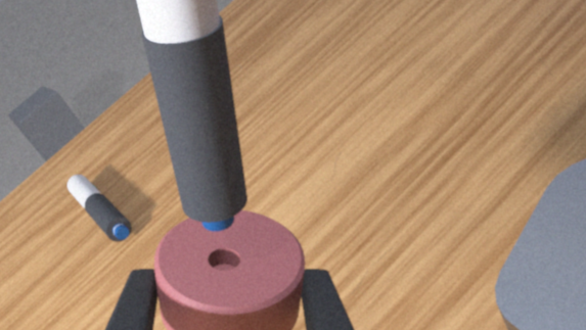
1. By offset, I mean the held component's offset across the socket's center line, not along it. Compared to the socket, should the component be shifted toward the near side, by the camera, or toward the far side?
Toward the far side, 0.9 mm.
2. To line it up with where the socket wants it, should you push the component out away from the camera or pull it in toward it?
Push out
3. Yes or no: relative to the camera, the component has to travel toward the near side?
No
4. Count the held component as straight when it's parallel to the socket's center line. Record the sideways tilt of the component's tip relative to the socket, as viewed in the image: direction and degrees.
Right, 8°
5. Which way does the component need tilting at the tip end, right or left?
Left
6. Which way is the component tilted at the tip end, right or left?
Right
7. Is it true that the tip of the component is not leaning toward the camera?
No
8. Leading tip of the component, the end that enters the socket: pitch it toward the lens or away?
Away
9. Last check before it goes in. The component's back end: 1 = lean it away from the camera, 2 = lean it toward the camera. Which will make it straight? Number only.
2
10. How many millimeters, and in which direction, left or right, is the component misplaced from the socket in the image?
1.1 mm, left
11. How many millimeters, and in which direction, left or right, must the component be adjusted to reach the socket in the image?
1.1 mm, right
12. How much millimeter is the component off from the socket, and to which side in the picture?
1.1 mm to the left
